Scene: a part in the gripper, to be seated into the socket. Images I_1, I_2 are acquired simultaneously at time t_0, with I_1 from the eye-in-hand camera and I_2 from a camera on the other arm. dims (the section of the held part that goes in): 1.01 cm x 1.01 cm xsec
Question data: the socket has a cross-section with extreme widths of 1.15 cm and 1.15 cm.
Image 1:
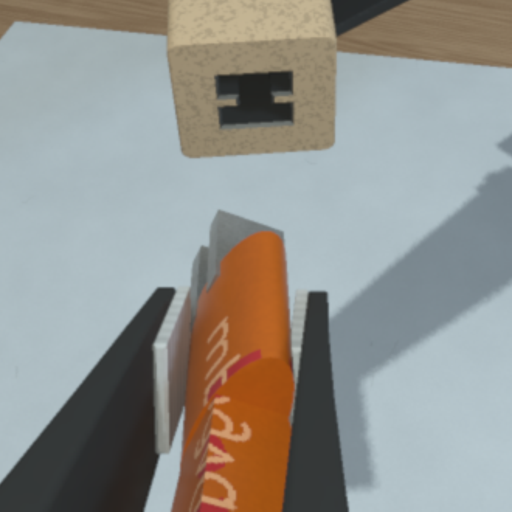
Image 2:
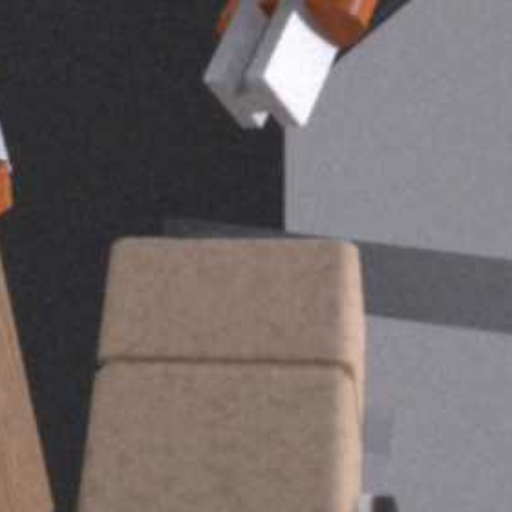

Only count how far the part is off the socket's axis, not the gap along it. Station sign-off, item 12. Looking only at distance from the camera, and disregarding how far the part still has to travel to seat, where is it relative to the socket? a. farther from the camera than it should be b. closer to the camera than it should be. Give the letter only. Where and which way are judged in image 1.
a
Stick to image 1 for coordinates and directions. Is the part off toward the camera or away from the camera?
away from the camera
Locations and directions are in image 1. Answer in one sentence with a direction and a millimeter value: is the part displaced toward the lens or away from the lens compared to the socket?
It is displaced 1.8 mm away from the lens.
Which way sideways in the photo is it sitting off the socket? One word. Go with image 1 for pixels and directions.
left
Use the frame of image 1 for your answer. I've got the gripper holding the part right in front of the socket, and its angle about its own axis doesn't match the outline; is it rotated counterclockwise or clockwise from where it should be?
It's rotated 26° clockwise from where it should be.
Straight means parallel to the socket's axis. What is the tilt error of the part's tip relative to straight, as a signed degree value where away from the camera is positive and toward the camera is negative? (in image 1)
+18°
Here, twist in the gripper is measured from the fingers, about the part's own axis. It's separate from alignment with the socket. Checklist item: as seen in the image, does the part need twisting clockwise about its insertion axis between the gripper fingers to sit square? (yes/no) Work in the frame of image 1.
No
